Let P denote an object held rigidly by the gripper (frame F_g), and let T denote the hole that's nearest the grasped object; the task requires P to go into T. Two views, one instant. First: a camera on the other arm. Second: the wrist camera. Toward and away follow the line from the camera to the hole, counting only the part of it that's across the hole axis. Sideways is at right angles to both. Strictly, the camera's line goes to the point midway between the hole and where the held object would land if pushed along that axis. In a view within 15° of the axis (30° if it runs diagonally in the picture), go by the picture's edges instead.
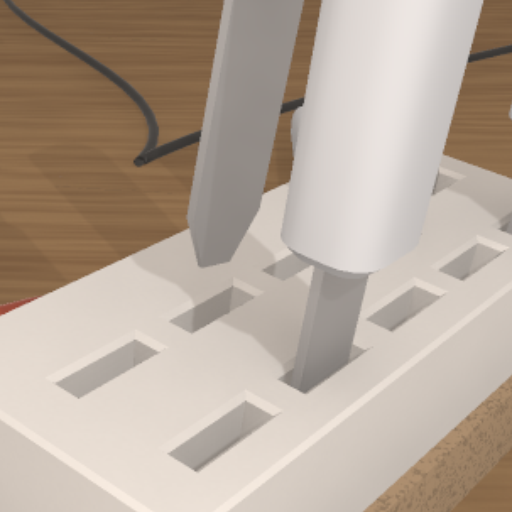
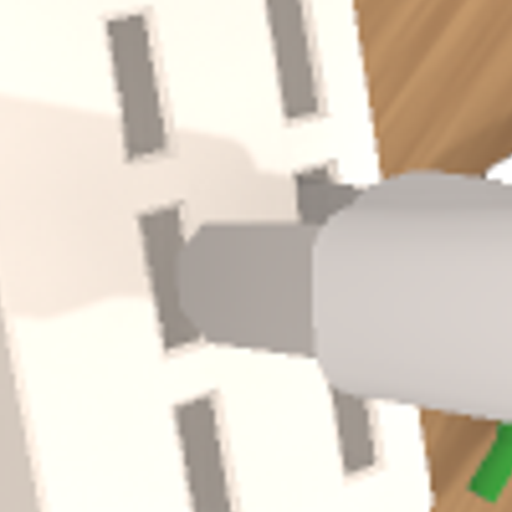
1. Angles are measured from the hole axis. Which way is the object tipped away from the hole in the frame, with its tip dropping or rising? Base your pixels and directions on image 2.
dropping
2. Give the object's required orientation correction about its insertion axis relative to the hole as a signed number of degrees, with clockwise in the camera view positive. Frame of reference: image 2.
-10°
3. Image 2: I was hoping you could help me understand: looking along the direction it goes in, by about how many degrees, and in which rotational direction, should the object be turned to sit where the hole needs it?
10° counterclockwise
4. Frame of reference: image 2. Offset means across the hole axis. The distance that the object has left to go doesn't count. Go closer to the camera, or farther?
Farther.
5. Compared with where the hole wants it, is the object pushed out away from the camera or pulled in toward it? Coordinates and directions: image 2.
Pulled in
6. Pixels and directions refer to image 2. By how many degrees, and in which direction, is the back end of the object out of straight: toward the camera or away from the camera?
2°, toward the camera
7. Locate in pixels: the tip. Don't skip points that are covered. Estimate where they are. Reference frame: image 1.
[214, 263]
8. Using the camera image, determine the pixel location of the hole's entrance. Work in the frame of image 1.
[213, 304]
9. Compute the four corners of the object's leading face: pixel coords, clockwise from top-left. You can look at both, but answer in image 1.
[198, 266], [226, 259], [229, 261], [201, 268]
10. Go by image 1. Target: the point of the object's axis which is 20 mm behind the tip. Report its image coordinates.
[239, 131]
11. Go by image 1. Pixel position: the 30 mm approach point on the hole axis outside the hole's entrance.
[240, 107]
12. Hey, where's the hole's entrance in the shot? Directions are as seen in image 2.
[174, 279]
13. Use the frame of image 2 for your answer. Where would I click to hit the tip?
[180, 279]
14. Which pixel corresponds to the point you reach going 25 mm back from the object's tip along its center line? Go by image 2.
[287, 288]
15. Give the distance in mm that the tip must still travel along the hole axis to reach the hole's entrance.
5.6 mm
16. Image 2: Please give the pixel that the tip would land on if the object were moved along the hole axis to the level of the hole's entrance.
[159, 273]
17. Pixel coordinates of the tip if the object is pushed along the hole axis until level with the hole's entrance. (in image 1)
[209, 296]
